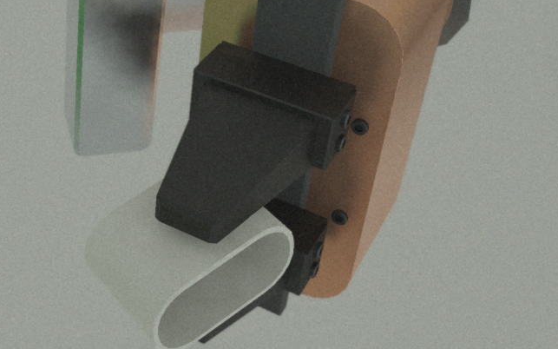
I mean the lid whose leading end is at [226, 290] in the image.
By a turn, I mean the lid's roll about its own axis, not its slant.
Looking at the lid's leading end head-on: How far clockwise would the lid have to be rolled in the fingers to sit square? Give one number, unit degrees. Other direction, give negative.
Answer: +14
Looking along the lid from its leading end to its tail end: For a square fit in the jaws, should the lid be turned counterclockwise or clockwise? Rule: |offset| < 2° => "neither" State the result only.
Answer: clockwise
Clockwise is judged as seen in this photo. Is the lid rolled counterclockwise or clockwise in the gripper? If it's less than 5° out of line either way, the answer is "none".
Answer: counterclockwise
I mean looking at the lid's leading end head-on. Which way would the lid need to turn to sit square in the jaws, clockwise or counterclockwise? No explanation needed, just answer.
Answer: clockwise
